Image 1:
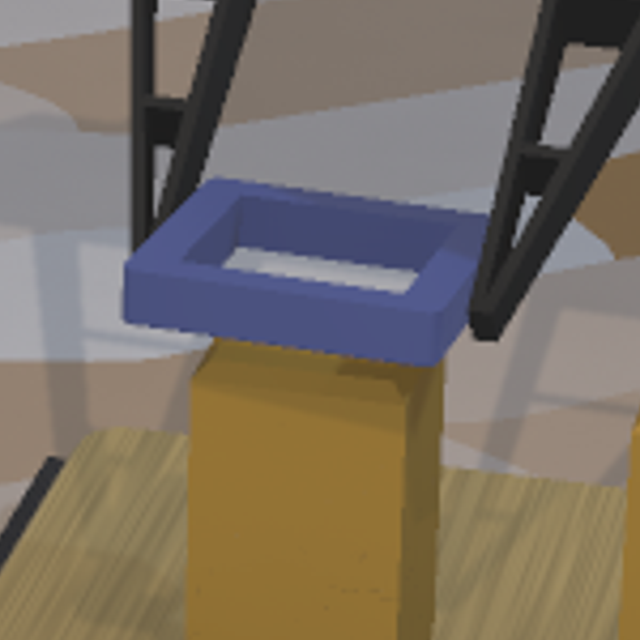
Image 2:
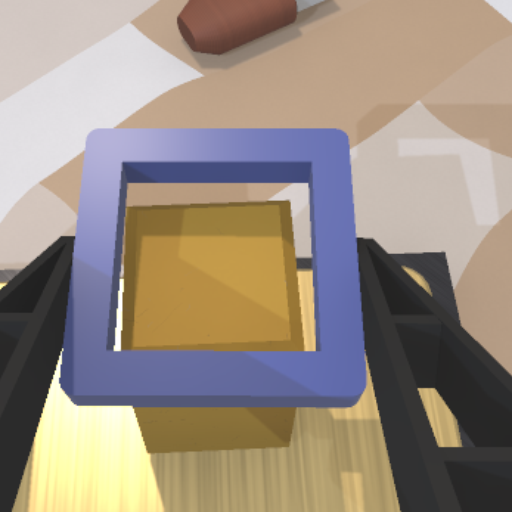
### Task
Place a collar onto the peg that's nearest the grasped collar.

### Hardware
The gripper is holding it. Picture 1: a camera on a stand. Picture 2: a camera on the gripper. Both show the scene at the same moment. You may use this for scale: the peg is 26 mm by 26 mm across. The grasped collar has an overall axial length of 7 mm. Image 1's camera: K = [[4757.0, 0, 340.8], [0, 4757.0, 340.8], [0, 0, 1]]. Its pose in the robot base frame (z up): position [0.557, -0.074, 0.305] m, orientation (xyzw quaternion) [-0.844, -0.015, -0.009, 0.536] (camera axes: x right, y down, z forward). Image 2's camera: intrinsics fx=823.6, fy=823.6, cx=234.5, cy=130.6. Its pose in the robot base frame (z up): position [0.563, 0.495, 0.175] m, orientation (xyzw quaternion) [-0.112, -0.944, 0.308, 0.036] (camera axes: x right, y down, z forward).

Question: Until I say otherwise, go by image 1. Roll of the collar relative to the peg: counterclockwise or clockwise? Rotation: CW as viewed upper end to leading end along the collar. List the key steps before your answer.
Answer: Across its leading end, its midline runs from (163, 274) to (473, 318)
Matched to the peg, that would run from (161, 276) to (474, 316)
So it's rolled about 3° clockwise
=> Clockwise

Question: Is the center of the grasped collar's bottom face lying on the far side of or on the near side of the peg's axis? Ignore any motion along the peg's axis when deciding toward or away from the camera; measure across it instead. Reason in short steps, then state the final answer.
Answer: Image 1: leading end at (317, 296), peg at (321, 332)
Image 2: leading end at (216, 268), peg at (210, 271)
Let g be the gap along the axis, d the offset away from image 1's camera, and s the offset to the right in image 1
s ≈ -0.6 mm
In image 1 it looks 4.2 mm out along the axis: 0.91 g + 0.42 d = 4.2
In image 2 it looks 0.4 mm out along the axis: 0.45 g - 0.88 d - 0.16 s = 0.4
Solving: g = 3.9 mm, d = 1.6 mm
=> Far side

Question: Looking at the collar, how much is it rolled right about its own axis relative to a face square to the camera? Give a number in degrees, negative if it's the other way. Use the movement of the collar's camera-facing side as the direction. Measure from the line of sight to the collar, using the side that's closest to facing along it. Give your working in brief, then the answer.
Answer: Across its leading end, its midline runs from (163, 274) to (473, 318)
Square to the camera, that would run from (157, 286) to (477, 306)
So it's rolled about 14° left
=> -14

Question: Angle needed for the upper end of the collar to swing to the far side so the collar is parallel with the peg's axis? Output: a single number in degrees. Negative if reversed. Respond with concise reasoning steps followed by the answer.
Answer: If it were straight, the collar would be seen about 65° from end-on
It's seen about 71° from end-on
Its upper end leans 71 - 65 = 6° to the far side, so its leading end points to the near side
=> -6

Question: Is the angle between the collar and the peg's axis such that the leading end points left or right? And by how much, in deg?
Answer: Left, 2 deg

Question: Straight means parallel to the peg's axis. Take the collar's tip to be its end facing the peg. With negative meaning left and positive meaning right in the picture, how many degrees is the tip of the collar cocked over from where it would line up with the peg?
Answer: -2°
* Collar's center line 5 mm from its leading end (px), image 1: (319, 256)
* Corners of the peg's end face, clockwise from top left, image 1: (252, 285), (429, 305), (393, 381), (211, 359)
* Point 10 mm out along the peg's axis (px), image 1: (324, 255)
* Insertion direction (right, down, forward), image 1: [-0.03, 0.90, 0.42]
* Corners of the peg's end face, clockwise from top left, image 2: (137, 210), (279, 204), (291, 340), (133, 346)
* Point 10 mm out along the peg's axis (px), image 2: (208, 238)
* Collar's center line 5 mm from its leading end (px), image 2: (215, 255)
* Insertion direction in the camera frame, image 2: [0.00, 0.59, 0.81]
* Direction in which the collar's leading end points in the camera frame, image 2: [0.01, 0.51, 0.86]
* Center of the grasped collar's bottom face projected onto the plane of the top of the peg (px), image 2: (217, 280)
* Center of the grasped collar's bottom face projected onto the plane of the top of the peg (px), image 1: (316, 326)

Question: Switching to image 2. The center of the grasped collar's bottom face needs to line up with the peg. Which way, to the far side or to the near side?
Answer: Far side

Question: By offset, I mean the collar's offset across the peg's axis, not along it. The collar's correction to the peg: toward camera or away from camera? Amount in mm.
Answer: Away from camera, 1.5 mm.

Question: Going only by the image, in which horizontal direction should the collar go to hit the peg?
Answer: Leftward

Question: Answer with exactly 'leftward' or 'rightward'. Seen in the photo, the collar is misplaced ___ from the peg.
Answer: rightward
